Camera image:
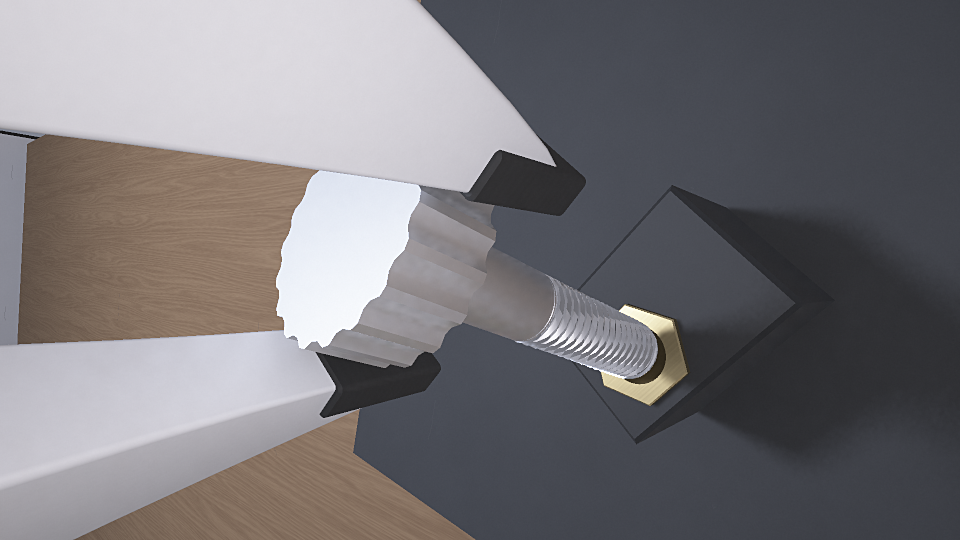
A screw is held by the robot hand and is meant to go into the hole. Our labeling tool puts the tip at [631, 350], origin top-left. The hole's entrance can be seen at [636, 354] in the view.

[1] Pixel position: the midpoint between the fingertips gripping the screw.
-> [472, 270]
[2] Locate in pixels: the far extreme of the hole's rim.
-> [610, 359]
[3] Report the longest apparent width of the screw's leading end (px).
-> 54
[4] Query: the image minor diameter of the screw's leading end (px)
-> 49
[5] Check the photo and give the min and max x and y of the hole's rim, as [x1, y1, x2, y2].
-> [609, 324, 665, 384]
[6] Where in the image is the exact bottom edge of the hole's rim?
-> [644, 383]
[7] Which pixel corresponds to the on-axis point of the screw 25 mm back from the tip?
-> [578, 327]
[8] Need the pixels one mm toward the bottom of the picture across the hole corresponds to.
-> 3.5
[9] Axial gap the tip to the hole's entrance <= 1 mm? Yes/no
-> no
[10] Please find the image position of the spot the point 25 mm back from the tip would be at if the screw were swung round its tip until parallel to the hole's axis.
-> [584, 359]
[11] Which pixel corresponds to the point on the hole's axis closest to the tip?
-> [617, 358]
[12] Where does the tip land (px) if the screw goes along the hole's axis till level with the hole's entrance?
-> [649, 346]
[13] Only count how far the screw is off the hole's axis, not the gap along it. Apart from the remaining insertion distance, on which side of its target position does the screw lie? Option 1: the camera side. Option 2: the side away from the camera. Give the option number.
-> 1
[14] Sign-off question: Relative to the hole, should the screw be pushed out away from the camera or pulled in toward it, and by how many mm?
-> Out away from the camera, 4.4 mm
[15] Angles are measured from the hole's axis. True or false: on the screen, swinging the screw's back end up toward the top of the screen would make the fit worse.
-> True
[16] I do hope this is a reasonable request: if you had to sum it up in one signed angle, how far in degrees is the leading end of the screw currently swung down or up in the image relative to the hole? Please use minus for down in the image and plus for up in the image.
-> -17.4°
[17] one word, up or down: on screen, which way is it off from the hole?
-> up
